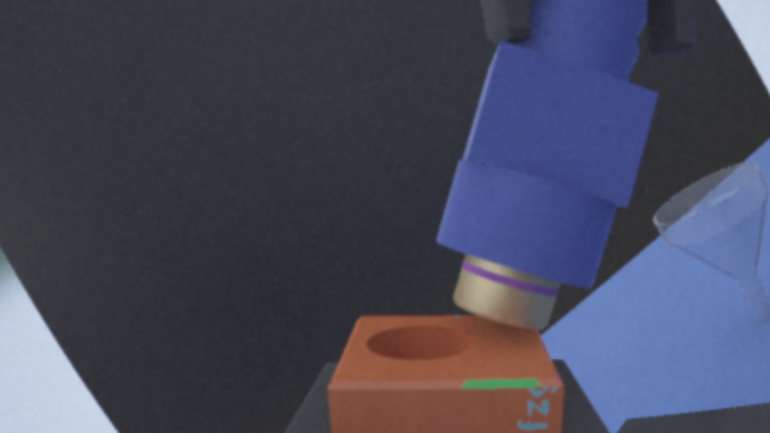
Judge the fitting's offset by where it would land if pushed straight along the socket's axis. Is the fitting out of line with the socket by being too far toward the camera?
No
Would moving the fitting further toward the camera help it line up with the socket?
Yes
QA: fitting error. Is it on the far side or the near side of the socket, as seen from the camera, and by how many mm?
Far side, 7.2 mm
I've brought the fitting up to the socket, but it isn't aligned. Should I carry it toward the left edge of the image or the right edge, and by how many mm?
The left edge, 14.2 mm
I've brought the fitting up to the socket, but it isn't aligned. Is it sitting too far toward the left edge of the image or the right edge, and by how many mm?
The right edge, 14.2 mm
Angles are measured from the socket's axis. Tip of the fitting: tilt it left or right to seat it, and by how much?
Right by 17°
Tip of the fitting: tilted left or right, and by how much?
Left by 17°
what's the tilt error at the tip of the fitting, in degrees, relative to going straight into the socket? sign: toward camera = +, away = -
+6°
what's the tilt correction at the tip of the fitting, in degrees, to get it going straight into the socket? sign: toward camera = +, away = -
-6°
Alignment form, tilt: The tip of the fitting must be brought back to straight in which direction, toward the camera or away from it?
The tip must be brought back 6° away from the camera.
